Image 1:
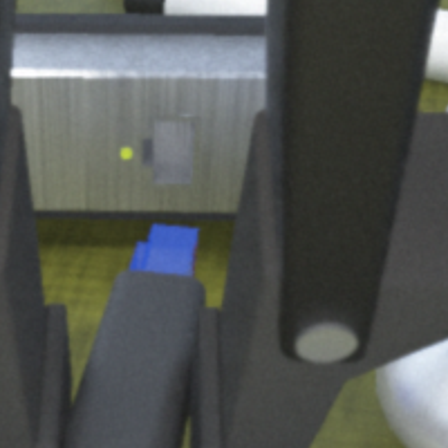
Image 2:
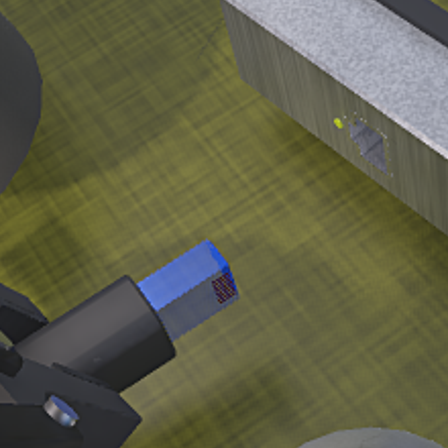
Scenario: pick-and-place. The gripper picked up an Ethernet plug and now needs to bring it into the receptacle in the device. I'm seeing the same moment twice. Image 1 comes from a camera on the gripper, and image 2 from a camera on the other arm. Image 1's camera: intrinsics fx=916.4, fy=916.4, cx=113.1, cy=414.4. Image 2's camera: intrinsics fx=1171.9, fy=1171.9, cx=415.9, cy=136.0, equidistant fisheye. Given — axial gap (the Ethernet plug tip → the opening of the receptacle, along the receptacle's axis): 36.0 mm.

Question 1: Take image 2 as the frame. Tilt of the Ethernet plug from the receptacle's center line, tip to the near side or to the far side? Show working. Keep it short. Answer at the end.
If it were straight, the Ethernet plug would be seen about 77° from end-on
It's seen about 81° from end-on
Its back end leans 81 - 77 = 4° to the far side, so its tip points to the near side
So: Near side
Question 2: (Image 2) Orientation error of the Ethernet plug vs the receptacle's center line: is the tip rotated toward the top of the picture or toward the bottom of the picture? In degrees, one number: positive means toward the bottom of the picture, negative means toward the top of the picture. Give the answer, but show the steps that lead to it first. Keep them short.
Tip at (224, 268)
30 mm back along its center line: (80, 361)
If it were straight, that would be at (96, 381)
The difference has a component of 25.0 px toward the top of the picture
At about 5.91 px/mm, that's 25.0 / 5.91 = 4.2 mm
Its back end leans asin(4.2 / 30) = 8° that way, so its tip points toward the bottom of the picture
So: 8
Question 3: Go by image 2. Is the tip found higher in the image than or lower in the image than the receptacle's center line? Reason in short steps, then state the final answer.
Tip at (224, 268), receptacle at (371, 146)
Gap along the axis ≈ 36.0 mm
Pushed straight in, it lands at (368, 142)
Its miss has a component of 4.8 px toward the top of the picture
Scale that way ≈ 5.41 px/mm
Offset = 4.8 / 5.41 = 0.9 mm
So: Higher
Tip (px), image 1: (173, 259)
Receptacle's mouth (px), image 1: (173, 153)
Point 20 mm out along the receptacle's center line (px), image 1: (175, 209)
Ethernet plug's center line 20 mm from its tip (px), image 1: (153, 337)
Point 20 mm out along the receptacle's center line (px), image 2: (293, 214)
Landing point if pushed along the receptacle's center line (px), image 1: (170, 150)
